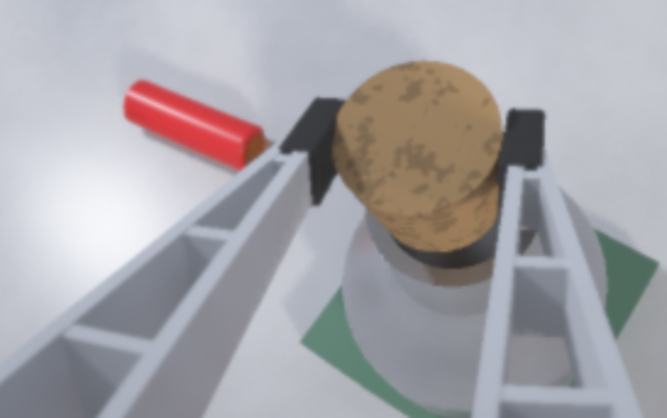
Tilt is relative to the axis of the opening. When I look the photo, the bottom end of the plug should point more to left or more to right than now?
left

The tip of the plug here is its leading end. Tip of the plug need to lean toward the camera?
No

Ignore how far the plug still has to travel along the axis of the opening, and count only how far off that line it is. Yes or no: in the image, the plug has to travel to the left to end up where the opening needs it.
No

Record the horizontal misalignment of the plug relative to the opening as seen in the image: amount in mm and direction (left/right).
1.8 mm left

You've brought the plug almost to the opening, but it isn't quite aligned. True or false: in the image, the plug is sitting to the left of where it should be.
True
